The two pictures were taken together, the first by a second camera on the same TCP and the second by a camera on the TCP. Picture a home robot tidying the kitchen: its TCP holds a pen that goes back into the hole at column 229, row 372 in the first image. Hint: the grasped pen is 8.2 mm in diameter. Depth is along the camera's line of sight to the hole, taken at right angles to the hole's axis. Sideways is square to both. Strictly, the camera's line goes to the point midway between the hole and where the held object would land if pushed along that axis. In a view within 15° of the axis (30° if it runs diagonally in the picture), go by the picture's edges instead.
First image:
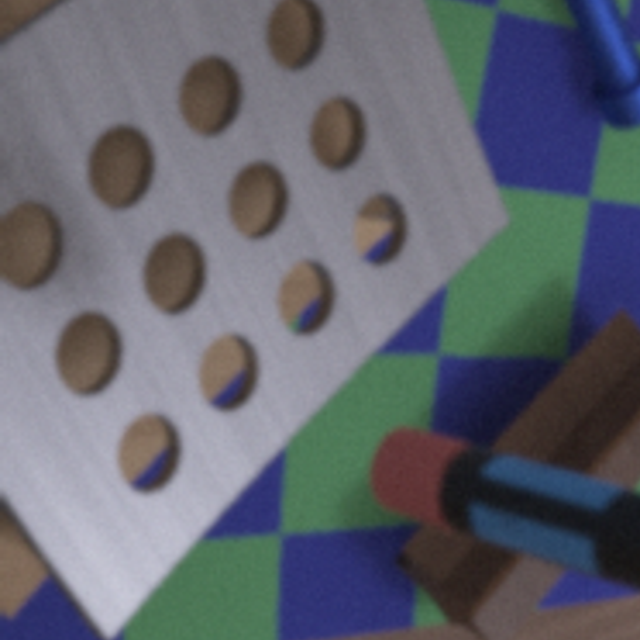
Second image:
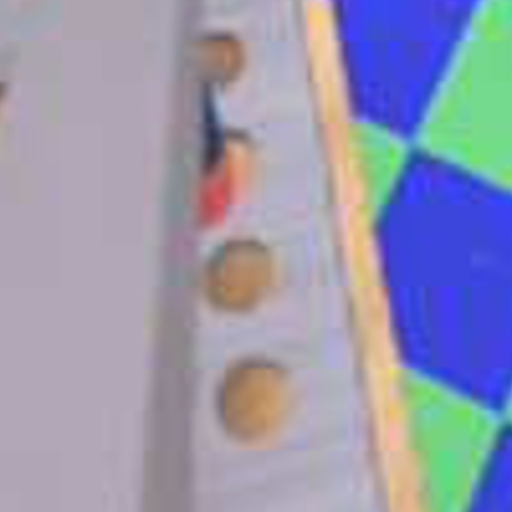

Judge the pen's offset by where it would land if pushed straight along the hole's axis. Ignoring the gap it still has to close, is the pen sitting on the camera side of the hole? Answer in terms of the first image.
Yes

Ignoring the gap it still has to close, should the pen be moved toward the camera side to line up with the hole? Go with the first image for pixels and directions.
No

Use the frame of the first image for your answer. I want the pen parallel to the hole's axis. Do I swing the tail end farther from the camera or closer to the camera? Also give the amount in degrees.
closer, 4°

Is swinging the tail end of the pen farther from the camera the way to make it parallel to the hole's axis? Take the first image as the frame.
no

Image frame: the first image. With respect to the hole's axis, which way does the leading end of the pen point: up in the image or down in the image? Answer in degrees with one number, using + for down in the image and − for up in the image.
-1

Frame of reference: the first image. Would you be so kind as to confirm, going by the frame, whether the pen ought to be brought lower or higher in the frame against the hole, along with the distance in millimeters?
Higher, 5 mm

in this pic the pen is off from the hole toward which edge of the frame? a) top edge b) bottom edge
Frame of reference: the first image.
b
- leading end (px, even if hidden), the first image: (394, 466)
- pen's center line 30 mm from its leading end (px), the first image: (616, 534)
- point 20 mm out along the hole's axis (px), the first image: (322, 396)
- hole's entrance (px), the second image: (238, 275)
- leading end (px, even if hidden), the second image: (196, 195)
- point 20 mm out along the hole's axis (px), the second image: (207, 213)
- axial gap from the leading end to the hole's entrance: 37 mm
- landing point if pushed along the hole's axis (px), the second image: (256, 316)
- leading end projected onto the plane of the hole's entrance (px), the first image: (206, 412)

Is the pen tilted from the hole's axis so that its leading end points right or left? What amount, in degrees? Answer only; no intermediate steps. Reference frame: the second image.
left, 4°
